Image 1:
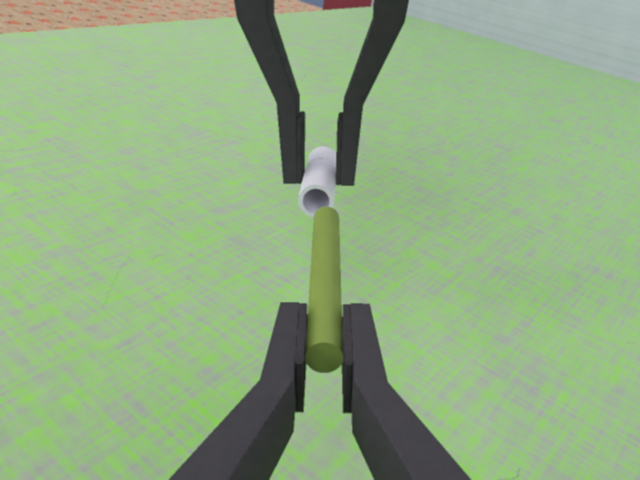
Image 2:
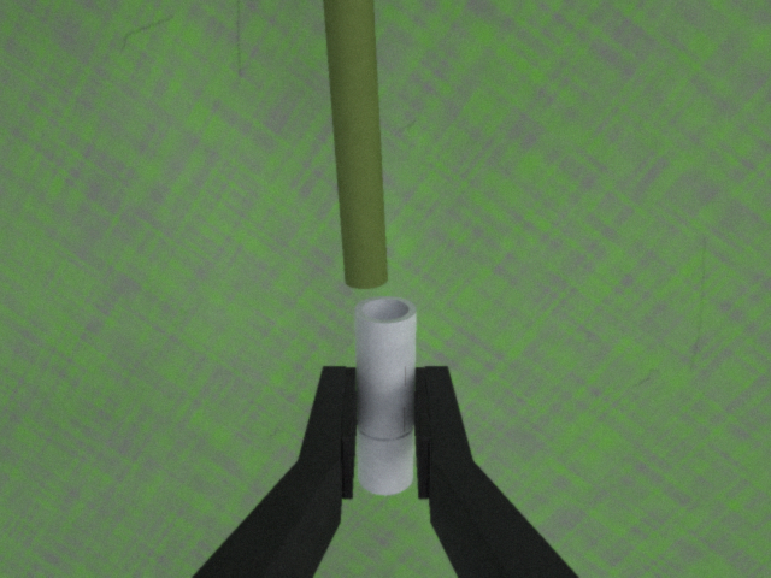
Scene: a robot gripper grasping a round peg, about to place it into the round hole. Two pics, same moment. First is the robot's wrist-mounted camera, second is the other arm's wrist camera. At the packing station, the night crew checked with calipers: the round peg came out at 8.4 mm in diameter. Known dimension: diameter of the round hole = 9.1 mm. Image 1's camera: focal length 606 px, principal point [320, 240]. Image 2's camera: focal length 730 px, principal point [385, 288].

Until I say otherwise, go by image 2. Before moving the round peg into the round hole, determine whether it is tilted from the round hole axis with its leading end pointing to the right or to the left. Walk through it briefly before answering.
Leading end at [366, 280]
30 mm back along its center line: [356, 126]
If it were straight, that would be at [364, 126]
The difference has a component of 8.1 px to the left
At about 5.6 px/mm, that's 8.1 / 5.6 = 1.4 mm
Its rear end leans asin(1.4 / 30) = 3° that way, so its leading end points to the right
Answer: right

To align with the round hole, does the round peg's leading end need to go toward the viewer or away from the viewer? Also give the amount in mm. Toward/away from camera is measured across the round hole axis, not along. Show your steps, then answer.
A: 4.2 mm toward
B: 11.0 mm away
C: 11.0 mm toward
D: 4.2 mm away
Image 2: leading end at [366, 280], round hole at [385, 309]
Image 1: leading end at [326, 218], round hole at [316, 201]
Let g be the gap along the axis, d the offset away from image 2's camera, and s the offset to the right in image 2
s ≈ -3.7 mm
In image 2 it looks 5.7 mm out along the axis: 0.9 g + 0.44 d + 0.01 s = 5.7
In image 1 it looks 4.9 mm out along the axis: 0.4 g + 0.9 d + 0.16 s = 4.9
Solving: g = 4.3 mm, d = 4.2 mm
Answer: A
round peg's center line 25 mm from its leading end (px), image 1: [325, 254]
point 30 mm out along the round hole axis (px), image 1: [308, 241]
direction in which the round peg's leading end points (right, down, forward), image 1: [0.02, -0.45, 0.89]
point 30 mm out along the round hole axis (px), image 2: [385, 156]
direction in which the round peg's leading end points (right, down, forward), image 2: [0.05, 0.91, 0.41]
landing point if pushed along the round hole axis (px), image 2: [366, 300]
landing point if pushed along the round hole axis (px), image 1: [327, 212]
